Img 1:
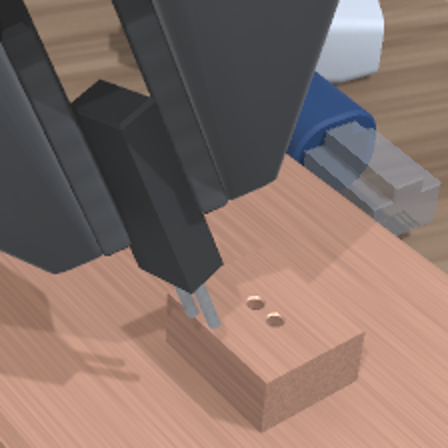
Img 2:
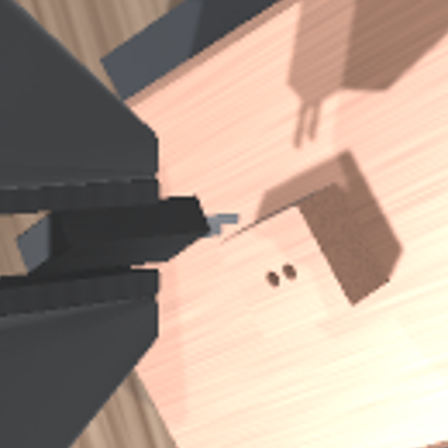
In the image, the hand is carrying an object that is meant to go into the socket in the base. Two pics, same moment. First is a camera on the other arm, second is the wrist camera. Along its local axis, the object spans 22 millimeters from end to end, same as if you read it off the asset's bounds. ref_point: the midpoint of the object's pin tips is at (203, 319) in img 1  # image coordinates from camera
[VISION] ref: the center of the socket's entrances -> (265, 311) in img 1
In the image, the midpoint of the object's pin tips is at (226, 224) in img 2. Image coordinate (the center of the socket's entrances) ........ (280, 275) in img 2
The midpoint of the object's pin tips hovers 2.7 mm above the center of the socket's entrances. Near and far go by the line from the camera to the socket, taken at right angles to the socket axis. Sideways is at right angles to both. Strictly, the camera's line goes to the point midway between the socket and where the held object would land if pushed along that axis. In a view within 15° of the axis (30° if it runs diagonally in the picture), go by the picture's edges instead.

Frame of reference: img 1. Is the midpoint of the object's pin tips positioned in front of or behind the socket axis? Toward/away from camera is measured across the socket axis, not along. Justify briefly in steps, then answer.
Img 1: tip at (203, 319), socket at (265, 311)
Img 2: tip at (226, 224), socket at (280, 275)
Let g be the gap along the axis, d the offset away from img 1's camera, and s the offset to the right in img 1
s ≈ -4.9 mm
In img 1 it looks -1.1 mm out along the axis: 0.74 g + 0.67 d + 0.02 s = -1.1
In img 2 it looks 1.7 mm out along the axis: 0.76 g - 0.44 d + 0.48 s = 1.7
Solving: g = 2.7 mm, d = -4.5 mm
Final answer: in front
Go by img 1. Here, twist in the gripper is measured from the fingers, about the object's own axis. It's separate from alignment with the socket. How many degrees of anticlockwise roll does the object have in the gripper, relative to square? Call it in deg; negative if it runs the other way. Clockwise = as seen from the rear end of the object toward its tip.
29
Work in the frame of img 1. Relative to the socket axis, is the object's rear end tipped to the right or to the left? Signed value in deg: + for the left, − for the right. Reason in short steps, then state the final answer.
Tip at (203, 319)
20 mm back along its center line: (119, 123)
If it were straight, that would be at (216, 107)
The difference has a component of 95.6 px to the left
At about 14.34 px/mm, that's 95.6 / 14.34 = 6.7 mm
Its rear end leans asin(6.7 / 20) = 20° that way, so its tip points to the right
Final answer: 20
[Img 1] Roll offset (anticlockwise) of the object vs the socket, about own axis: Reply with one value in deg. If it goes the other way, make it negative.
8
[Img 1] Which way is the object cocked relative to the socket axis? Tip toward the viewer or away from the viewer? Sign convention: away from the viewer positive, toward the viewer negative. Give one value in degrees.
4
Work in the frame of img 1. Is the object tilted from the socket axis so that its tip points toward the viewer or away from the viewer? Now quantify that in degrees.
away, 4 degrees
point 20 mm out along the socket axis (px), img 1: (285, 109)
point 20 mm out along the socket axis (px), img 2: (125, 374)
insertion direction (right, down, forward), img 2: [0.59, -0.33, 0.74]
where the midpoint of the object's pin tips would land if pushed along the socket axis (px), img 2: (246, 213)
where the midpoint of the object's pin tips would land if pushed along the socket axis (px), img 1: (202, 343)
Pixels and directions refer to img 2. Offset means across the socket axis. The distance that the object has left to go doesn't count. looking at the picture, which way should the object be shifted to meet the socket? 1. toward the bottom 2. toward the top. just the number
1
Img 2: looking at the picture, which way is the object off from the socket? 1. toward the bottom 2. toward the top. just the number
2
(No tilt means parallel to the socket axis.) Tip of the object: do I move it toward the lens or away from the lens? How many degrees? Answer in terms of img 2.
Toward the lens, 12°
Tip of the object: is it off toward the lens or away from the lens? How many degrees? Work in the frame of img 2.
Away from the lens, 12°
